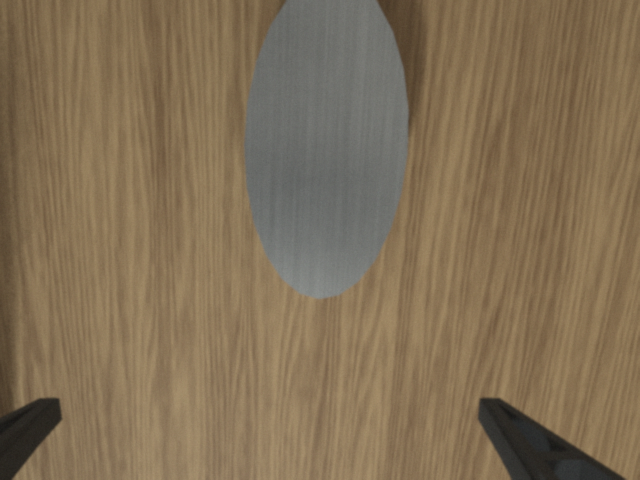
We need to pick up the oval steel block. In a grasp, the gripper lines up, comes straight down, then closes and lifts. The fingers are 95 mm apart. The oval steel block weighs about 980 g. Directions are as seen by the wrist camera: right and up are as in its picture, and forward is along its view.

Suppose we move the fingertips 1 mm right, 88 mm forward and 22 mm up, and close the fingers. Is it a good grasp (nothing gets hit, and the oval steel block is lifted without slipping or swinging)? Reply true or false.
false

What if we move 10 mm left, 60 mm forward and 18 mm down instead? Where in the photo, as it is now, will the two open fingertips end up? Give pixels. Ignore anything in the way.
(129, 395) and (391, 395)

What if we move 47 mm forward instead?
(143, 355) and (428, 355)

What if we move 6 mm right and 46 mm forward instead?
(161, 355) and (448, 356)

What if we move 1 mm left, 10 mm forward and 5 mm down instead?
(81, 412) and (461, 412)

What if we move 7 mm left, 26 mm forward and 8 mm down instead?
(89, 403) and (420, 403)

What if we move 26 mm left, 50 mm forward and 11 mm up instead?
(71, 320) and (350, 320)
